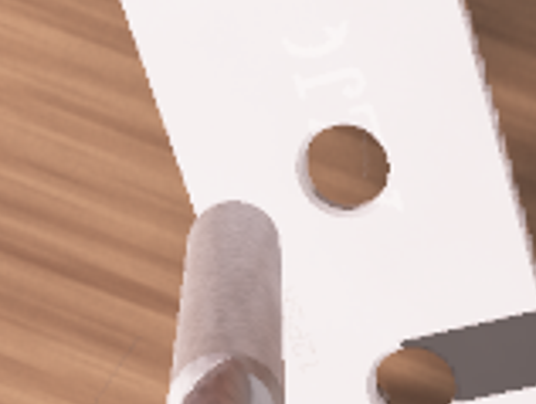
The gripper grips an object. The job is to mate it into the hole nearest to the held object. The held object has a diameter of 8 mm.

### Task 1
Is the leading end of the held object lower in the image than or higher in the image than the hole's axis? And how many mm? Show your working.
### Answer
Leading end at (234, 243), hole at (344, 169)
Gap along the axis ≈ 32.6 mm
Pushed straight in, it lands at (310, 136)
Its miss has a component of 31.1 px toward the top of the picture
Scale that way ≈ 9.61 px/mm
Offset = 31.1 / 9.61 = 3.2 mm
Final answer: Higher, 3.2 mm
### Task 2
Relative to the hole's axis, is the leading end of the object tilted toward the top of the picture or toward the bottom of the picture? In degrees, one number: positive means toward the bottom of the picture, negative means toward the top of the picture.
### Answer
2
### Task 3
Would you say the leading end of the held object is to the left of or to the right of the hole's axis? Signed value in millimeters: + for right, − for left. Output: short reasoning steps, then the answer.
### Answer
Leading end at (234, 243), hole at (344, 169)
Gap along the axis ≈ 32.6 mm
Pushed straight in, it lands at (310, 136)
Its miss has a component of 34.8 px left
Scale that way ≈ 9.64 px/mm
Offset = 34.8 / 9.64 = 3.6 mm
Final answer: -3.6
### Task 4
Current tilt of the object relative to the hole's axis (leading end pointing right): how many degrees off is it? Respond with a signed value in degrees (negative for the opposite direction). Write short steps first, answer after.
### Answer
Leading end at (234, 243)
30 mm back along its center line: (228, 371)
If it were straight, that would be at (135, 382)
The difference has a component of 91.2 px right
At about 13.49 px/mm, that's 91.2 / 13.49 = 6.8 mm
Its back end leans asin(6.8 / 30) = 13° that way, so its leading end points left
Final answer: -13
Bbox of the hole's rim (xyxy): [301, 126, 388, 211]
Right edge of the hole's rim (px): (388, 172)
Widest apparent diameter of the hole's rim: 89 px
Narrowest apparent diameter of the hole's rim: 84 px
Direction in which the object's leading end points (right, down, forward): [-0.01, -0.46, 0.89]
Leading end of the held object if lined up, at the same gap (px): (275, 282)
